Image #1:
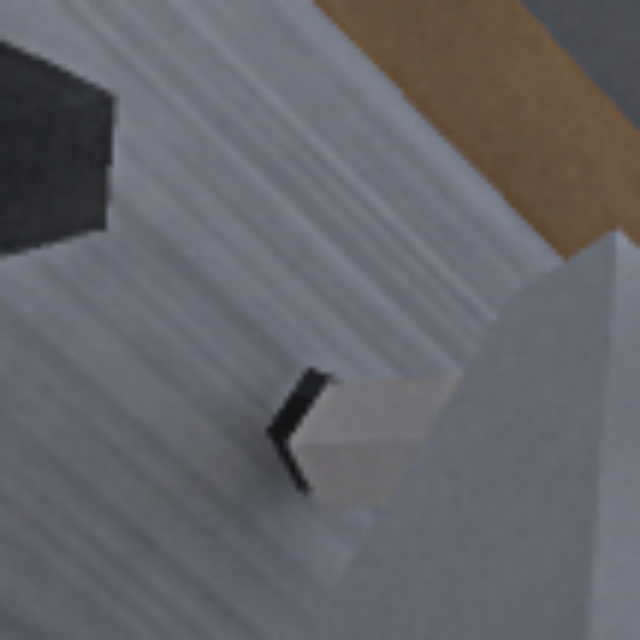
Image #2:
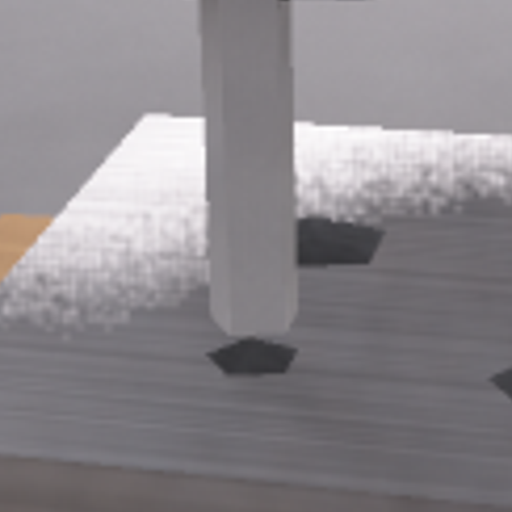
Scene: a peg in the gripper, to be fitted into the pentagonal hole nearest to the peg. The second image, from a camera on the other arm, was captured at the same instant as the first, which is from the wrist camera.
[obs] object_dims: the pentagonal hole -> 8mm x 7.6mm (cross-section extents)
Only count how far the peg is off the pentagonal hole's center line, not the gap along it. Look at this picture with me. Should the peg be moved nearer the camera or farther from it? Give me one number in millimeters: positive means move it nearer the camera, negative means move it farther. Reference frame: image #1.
-1 mm

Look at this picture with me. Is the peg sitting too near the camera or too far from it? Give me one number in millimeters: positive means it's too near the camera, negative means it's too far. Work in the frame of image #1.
+1 mm

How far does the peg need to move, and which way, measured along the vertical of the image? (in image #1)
1 mm toward the top

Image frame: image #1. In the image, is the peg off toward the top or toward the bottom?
Bottom
